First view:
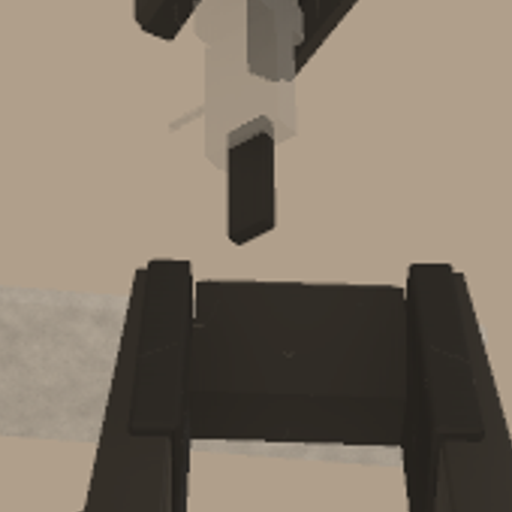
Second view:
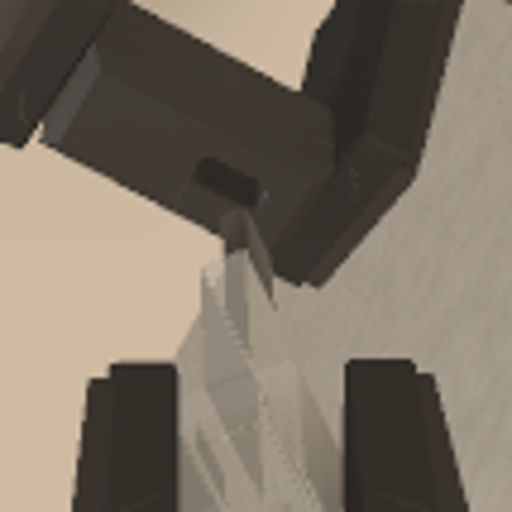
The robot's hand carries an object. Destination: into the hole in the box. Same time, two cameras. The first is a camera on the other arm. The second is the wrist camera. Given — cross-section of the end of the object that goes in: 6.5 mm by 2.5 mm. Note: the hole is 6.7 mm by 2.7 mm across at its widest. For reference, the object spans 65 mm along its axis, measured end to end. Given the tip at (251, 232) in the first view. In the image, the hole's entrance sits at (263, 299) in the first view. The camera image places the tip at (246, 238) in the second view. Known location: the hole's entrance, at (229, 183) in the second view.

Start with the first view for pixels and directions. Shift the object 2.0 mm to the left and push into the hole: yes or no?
No. That move goes the wrong way. Swing the object's rear end 3 deg to the right, pivoting on its tip. Turn it 37 deg anticlockwise, as seen from its rear end. Shift the object 2.0 mm to the right. Then slide it straight in.
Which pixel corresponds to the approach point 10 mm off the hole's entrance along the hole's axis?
(266, 235)
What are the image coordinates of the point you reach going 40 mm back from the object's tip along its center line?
(248, 11)
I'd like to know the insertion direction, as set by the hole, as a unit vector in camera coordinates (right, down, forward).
[-0.06, 0.84, -0.54]
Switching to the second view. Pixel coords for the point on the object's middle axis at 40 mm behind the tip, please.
(259, 470)
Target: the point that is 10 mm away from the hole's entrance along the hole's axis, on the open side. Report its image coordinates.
(227, 227)
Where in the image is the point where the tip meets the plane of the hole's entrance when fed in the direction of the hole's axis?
(247, 193)
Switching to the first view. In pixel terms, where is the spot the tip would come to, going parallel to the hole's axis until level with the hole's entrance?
(247, 298)
